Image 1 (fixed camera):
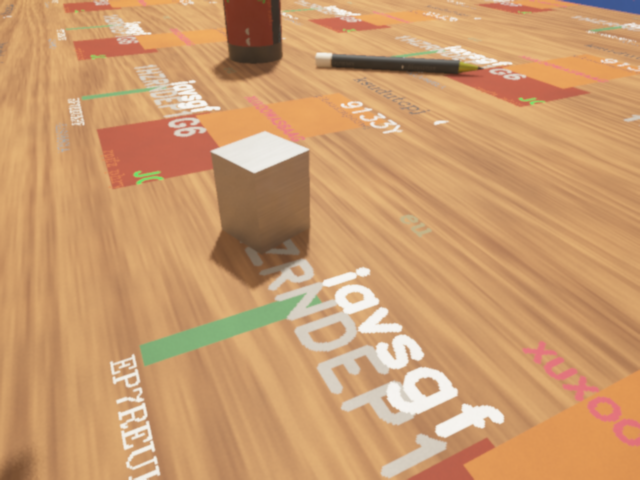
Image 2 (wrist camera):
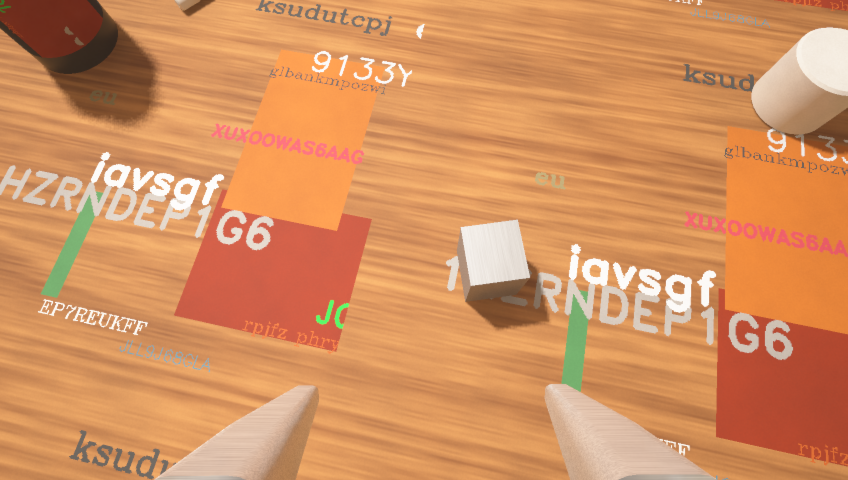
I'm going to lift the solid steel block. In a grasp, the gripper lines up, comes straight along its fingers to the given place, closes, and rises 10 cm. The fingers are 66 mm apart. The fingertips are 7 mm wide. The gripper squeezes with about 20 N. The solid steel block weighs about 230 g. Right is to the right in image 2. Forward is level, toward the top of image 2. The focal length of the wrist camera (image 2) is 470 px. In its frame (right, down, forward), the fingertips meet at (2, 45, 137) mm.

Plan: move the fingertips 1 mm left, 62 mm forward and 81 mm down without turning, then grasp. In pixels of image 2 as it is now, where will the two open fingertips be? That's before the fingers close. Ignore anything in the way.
(363, 265) and (496, 264)

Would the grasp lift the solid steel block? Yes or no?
No
